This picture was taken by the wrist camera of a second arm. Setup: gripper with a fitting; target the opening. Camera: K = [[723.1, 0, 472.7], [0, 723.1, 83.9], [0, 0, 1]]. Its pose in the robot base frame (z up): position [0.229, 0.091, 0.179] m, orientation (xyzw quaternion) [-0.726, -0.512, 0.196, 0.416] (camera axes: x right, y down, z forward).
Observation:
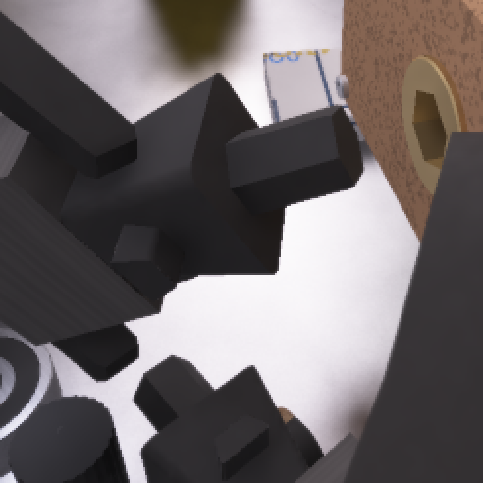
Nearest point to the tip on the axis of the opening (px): (348, 144)

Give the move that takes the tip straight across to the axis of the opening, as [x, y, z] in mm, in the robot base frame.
[0.0, 0.0, -0.1]
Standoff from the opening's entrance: 14 mm
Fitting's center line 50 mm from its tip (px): (77, 221)

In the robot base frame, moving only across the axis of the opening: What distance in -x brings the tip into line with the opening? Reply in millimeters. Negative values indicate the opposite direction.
0
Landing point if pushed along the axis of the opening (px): (428, 128)
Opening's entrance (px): (428, 129)

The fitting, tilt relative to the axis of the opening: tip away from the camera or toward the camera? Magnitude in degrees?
Toward, 32°

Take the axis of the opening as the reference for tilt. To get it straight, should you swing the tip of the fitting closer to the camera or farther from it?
farther

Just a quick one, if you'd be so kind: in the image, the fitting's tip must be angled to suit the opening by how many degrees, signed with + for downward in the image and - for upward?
+5°
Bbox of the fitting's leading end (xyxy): [332, 106, 363, 183]
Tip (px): (348, 144)
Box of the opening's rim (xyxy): [413, 90, 446, 168]
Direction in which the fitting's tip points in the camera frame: [0.96, -0.27, -0.11]
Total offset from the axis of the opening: 0 mm
